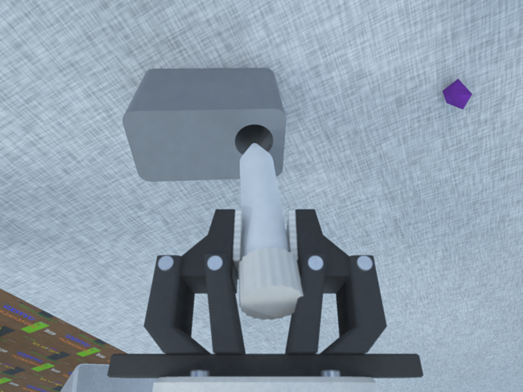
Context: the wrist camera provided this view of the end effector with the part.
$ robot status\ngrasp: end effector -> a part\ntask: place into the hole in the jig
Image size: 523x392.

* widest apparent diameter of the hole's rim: 39 px
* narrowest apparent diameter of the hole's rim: 33 px
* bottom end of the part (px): (254, 146)
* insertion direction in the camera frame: [-0.08, -0.67, 0.74]
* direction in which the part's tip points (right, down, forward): [-0.09, -0.67, 0.74]
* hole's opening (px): (254, 141)
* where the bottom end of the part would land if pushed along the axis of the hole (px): (254, 143)
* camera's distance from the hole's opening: 16.2 cm

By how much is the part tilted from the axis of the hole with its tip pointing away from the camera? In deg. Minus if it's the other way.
0

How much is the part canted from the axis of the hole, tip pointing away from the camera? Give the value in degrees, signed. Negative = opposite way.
0
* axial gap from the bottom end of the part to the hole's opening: 2.4 mm

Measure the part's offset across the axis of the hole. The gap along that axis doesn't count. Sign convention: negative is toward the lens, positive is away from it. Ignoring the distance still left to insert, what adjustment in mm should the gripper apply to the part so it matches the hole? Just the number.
-1.3

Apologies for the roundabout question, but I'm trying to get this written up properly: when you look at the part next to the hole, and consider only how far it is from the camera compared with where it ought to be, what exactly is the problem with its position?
It's too far from the camera
